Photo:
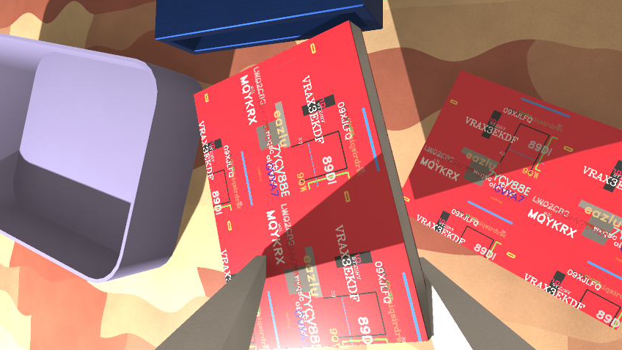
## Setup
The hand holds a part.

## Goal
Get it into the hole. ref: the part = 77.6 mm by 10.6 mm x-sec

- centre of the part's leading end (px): (270, 64)
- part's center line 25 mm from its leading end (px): (283, 123)
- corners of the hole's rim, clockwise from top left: (171, 41), (355, 12), (367, 26), (194, 51)
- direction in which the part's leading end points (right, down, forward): [-0.22, -0.96, 0.16]
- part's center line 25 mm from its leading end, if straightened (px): (269, 126)
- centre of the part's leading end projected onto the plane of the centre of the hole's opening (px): (271, 39)
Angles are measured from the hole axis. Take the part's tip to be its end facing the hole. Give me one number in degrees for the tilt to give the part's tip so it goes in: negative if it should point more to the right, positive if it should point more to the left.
-12°
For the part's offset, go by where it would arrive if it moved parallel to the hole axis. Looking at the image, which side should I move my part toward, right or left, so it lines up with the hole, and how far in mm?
Left, 3 mm
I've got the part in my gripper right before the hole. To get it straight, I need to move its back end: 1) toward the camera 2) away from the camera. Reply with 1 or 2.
2
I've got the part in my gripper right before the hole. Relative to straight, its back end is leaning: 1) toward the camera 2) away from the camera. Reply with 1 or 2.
1
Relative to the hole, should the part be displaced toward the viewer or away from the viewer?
Toward the viewer
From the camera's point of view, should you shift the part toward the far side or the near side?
The near side
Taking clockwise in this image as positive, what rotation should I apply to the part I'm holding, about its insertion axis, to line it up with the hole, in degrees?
+6°
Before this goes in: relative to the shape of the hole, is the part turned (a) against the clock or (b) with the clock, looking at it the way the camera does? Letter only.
a
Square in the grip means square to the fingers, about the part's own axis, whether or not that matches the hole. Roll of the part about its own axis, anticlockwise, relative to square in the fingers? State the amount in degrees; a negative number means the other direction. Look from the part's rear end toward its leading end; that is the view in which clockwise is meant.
+30
